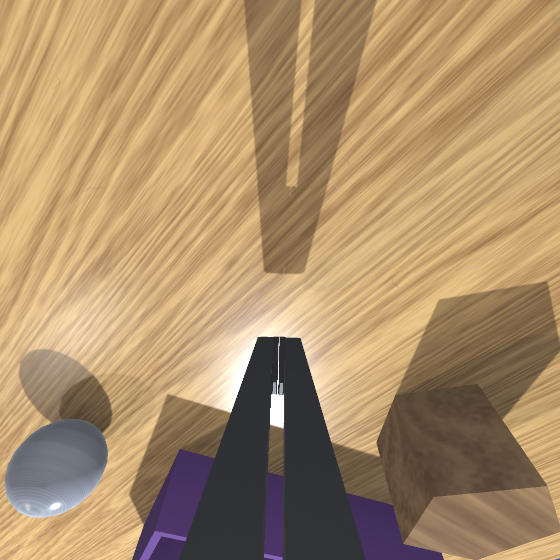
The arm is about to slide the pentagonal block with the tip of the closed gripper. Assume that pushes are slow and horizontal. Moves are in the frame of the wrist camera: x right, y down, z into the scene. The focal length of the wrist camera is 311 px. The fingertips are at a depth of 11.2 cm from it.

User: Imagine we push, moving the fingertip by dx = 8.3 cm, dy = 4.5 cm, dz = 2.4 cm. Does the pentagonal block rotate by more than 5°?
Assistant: Yes
